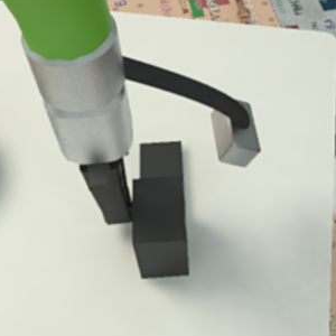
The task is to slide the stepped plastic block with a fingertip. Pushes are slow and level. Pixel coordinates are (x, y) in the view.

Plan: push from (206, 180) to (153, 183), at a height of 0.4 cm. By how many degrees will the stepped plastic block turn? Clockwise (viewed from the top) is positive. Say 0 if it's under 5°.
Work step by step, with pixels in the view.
In the view, it goes mostly left.
The center of mass is at (161, 219). Projected to the push's height, it's at (163, 232).
The push's line passes above the center of mass.
Pushing left, above the center of mass, turns it counterclockwise.
Answer: -32
